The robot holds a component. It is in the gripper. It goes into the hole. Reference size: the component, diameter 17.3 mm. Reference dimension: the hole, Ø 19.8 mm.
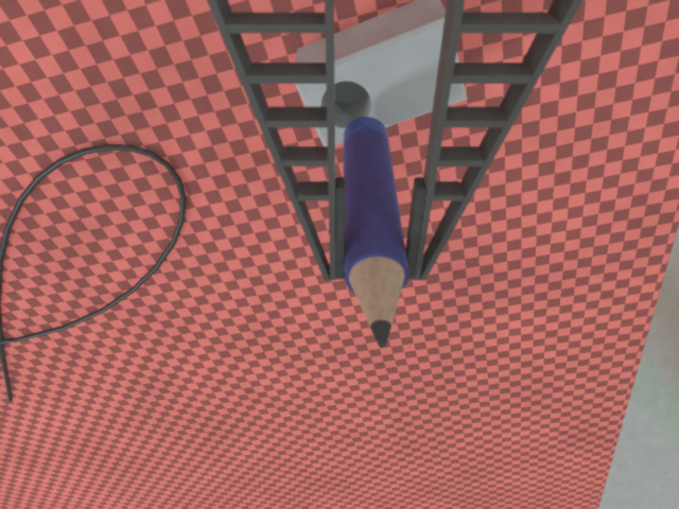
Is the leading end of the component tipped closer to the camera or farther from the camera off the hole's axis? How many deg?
0°

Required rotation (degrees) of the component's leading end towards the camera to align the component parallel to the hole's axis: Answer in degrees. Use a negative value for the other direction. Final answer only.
0

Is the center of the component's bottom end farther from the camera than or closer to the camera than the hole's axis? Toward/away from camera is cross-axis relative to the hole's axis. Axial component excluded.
farther

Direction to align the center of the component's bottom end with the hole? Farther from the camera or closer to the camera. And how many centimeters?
0.76 cm closer

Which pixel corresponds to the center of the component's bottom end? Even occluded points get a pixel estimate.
(365, 136)

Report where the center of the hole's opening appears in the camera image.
(346, 105)

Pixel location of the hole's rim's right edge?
(371, 103)

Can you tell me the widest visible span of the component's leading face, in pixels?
39

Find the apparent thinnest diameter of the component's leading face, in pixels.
35

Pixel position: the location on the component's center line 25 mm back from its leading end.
(368, 171)

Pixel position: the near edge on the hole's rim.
(344, 81)

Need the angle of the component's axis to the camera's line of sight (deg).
28

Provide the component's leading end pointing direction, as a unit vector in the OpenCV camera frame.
[0.00, -0.67, 0.74]

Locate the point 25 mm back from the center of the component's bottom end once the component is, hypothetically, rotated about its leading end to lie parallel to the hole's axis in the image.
(368, 171)

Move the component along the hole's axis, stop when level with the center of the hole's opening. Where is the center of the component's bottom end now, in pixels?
(364, 122)

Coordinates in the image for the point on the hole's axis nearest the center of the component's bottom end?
(346, 119)
